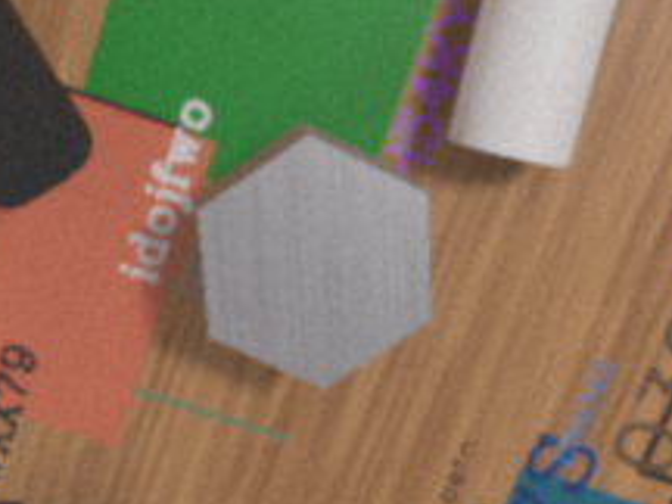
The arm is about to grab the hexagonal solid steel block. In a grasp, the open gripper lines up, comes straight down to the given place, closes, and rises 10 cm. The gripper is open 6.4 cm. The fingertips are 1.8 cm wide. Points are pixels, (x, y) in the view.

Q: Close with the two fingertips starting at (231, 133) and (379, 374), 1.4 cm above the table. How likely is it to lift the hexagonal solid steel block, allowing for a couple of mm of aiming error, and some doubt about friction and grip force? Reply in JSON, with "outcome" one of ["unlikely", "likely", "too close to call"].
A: {"outcome": "likely"}
